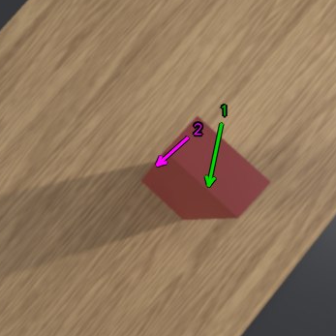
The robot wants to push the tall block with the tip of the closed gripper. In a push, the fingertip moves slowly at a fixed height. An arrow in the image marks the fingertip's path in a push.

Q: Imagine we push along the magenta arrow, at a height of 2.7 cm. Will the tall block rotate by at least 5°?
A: Yes
